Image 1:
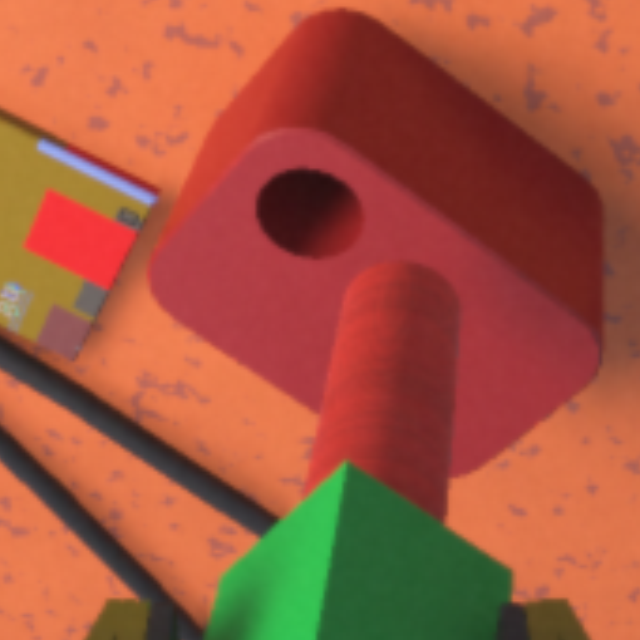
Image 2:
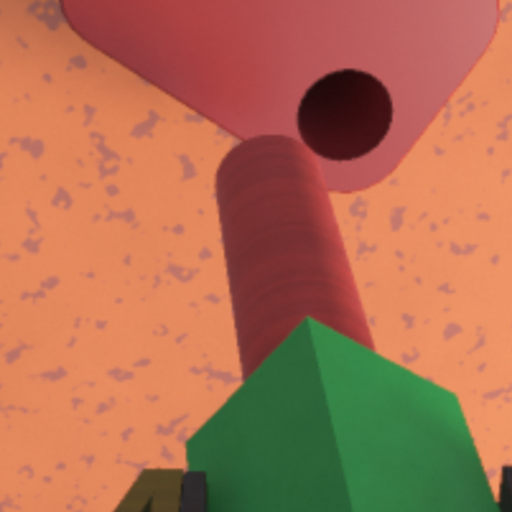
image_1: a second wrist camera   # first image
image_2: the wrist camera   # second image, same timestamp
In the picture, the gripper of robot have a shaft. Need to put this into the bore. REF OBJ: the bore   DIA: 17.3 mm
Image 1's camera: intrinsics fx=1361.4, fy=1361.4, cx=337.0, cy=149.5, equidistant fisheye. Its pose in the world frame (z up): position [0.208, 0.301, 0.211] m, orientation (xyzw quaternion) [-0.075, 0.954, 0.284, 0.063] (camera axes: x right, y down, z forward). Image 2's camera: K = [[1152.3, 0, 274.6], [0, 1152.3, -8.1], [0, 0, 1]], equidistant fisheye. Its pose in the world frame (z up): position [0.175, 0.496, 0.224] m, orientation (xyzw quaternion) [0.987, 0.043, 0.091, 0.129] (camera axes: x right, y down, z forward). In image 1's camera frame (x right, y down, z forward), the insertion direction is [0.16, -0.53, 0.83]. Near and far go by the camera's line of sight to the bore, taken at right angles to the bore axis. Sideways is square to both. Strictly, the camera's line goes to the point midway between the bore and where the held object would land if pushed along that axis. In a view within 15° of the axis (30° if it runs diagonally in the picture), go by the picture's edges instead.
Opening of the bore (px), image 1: [309, 214]
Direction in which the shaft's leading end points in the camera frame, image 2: [-0.12, -0.38, 0.92]
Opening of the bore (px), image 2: [345, 115]
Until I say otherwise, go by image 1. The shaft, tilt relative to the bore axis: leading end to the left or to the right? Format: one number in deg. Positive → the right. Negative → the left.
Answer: -1
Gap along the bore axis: 21 mm
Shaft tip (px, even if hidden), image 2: [267, 174]
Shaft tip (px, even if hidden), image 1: [402, 304]
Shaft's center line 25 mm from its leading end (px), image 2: [287, 268]
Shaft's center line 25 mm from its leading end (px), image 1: [388, 408]
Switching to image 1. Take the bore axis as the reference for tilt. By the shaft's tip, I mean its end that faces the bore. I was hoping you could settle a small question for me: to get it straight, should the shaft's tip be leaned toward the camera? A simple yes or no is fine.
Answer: Yes
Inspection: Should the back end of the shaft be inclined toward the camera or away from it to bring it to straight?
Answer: The back end should be inclined 7° away from the camera.
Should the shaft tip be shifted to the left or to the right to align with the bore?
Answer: Left
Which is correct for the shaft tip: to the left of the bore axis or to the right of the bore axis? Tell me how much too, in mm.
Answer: 17 mm right
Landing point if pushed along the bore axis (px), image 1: [419, 221]
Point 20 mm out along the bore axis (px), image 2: [373, 161]
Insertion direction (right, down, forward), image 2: [-0.17, -0.26, 0.95]
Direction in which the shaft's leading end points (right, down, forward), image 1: [0.11, -0.43, 0.90]
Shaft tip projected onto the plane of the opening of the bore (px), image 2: [247, 126]
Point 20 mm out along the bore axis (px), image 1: [284, 293]
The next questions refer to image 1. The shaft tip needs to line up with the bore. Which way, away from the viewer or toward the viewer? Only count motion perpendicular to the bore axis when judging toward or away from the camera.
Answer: Away
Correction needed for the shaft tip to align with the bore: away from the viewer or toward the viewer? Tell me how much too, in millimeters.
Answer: 4 mm away
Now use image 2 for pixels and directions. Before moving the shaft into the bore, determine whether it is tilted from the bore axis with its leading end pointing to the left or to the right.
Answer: Right
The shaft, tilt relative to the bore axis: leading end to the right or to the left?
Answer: Right
